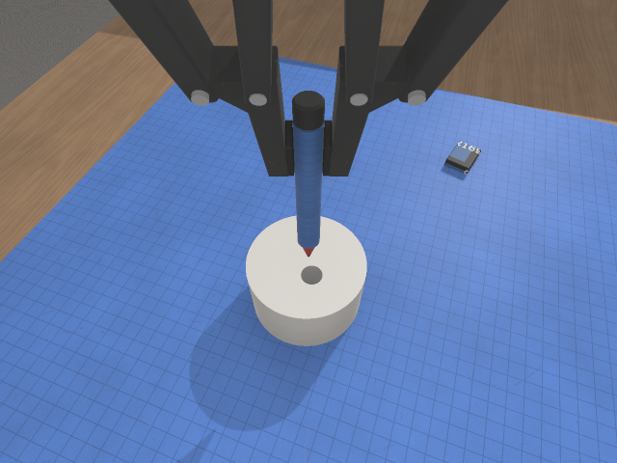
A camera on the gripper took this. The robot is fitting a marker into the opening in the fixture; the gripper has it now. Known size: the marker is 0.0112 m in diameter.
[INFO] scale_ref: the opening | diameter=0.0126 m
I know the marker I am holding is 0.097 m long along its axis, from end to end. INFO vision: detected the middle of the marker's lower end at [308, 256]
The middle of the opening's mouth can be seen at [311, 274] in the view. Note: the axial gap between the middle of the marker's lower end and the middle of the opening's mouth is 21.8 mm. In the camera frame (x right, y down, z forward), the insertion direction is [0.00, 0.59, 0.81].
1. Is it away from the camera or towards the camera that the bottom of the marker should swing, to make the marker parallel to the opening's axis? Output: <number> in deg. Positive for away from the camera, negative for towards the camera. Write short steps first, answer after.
Bottom at [308, 256]
50 mm back along its center line: [308, 193]
If it were straight, that would be at [308, 193]
The difference has a component of 0.0 px away from the camera
At about 1.74 px/mm, that's 0.0 / 1.74 = 0.0 mm
Its back end leans asin(0.0 / 50) = 0° that way
Final answer: 0
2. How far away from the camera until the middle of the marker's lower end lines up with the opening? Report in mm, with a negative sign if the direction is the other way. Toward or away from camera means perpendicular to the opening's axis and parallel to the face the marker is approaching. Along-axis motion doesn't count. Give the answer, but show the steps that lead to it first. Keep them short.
Bottom at [308, 256], opening at [311, 274]
Gap along the axis ≈ 21.8 mm
Pushed straight in, it lands at [308, 276]
Its miss has a component of 1.8 px towards the camera
Scale that way ≈ 1.51 px/mm
Offset = 1.8 / 1.51 = 1.2 mm
Final answer: 1.2
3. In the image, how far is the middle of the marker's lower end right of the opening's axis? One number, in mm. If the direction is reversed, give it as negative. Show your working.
Bottom at [308, 256], opening at [311, 274]
Gap along the axis ≈ 21.8 mm
Pushed straight in, it lands at [308, 276]
Its miss has a component of 3.1 px left
Scale that way ≈ 1.73 px/mm
Offset = 3.1 / 1.73 = 1.8 mm
Final answer: -1.8
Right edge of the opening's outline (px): [322, 275]
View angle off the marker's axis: 33°
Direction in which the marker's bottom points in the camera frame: [0.00, 0.59, 0.81]
